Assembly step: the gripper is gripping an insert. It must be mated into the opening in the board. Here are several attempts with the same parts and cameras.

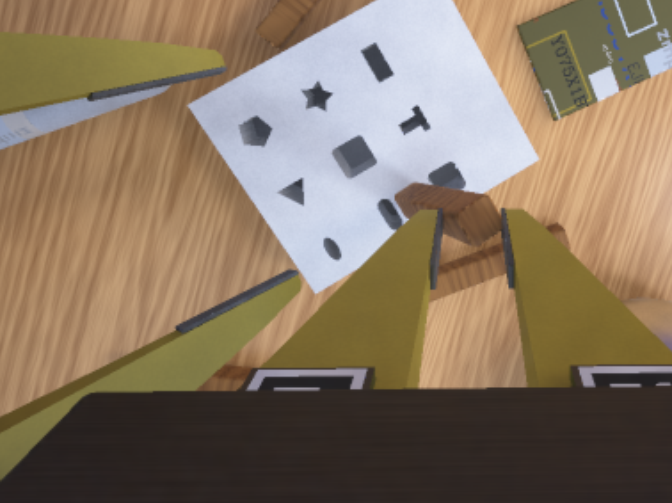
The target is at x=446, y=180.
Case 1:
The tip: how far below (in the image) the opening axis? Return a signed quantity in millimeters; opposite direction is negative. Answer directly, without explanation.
6.1

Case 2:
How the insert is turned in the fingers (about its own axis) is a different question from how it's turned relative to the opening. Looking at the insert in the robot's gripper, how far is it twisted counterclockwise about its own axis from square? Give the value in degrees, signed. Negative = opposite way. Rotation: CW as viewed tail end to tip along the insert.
31

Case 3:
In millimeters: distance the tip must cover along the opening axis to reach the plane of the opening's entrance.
Can't tell exactly from nearly end-on: probably 0 to 14 mm. A look from the side would settle it.

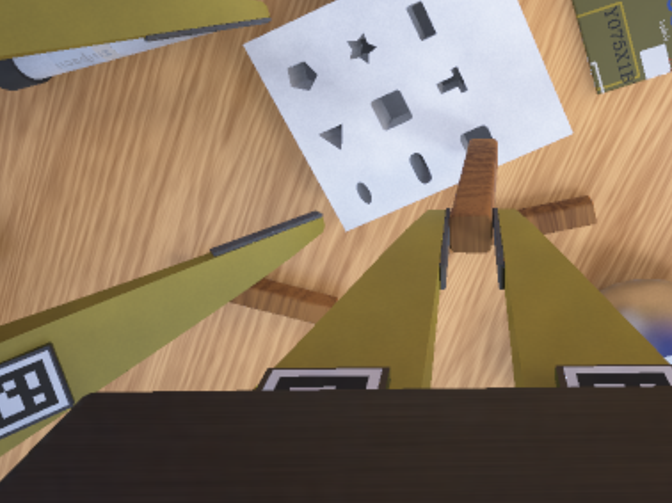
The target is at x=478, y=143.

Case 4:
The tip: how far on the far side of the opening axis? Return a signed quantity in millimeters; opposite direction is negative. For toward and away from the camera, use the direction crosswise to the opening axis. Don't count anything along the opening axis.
1.4

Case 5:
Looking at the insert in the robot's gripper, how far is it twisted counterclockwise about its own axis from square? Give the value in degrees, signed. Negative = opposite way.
1

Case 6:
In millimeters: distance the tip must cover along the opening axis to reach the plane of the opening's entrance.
Can't tell exactly at this size: probably 0 to 19 mm. A closer look would settle it.
